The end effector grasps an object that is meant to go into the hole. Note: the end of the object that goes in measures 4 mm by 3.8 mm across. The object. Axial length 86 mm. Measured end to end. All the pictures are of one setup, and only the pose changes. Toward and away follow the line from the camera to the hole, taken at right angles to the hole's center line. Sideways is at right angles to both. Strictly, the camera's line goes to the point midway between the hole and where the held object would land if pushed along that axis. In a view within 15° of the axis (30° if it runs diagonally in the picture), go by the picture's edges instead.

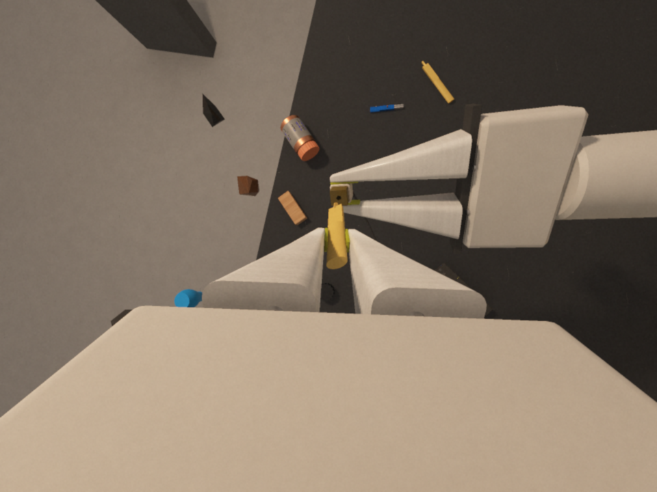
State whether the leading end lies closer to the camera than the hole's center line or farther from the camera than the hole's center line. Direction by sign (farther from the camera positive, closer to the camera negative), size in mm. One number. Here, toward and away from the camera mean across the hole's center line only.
1
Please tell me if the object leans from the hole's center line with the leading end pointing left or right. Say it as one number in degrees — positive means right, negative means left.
-8
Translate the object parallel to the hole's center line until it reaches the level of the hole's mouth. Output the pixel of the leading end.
(338, 199)

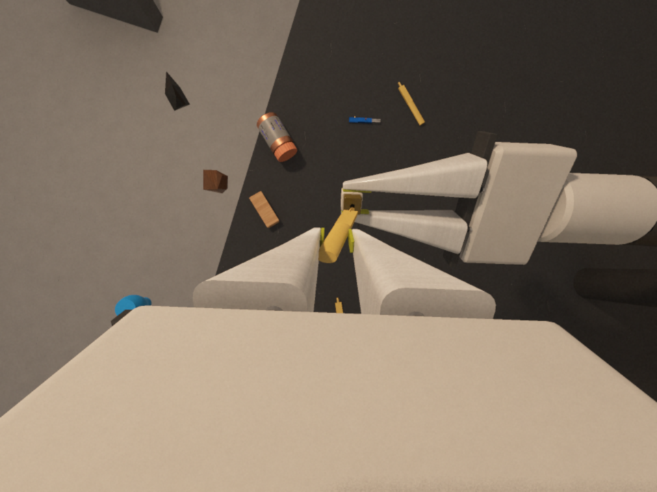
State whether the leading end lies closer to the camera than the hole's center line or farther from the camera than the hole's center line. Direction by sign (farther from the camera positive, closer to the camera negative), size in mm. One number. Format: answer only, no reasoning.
1
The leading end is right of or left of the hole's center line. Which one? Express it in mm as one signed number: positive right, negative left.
-1
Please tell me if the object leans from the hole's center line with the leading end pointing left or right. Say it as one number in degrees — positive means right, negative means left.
11
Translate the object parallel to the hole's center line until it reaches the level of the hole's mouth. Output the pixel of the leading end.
(352, 207)

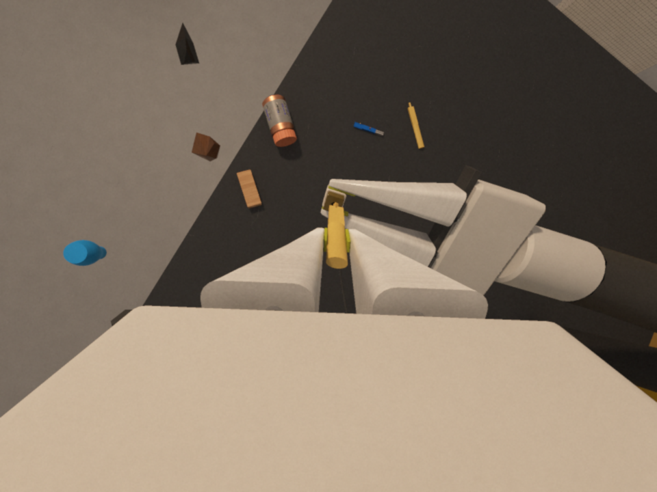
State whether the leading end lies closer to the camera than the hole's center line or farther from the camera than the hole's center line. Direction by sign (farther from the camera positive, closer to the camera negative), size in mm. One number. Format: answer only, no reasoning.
-2
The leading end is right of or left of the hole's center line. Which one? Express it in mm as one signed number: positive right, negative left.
2
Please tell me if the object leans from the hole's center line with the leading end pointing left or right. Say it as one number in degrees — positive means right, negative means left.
-3
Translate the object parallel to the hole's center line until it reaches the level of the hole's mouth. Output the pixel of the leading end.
(336, 202)
